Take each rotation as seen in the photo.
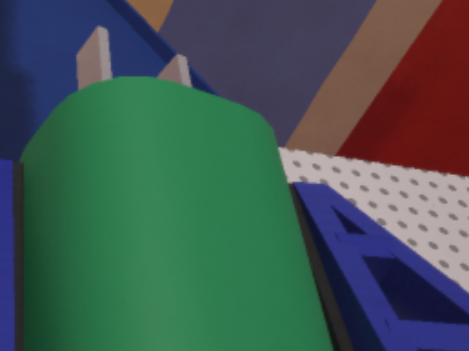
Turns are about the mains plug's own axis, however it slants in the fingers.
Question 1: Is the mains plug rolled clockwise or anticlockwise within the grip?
clockwise
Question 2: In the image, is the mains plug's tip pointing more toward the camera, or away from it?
away
